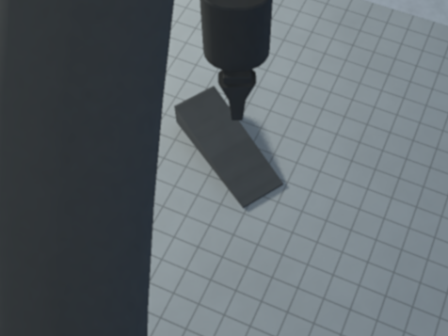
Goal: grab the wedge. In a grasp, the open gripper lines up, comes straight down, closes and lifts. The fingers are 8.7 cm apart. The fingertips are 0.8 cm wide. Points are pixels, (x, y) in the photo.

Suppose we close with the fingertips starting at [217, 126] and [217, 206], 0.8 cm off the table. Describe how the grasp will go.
A finger hits the wedge on the way in.
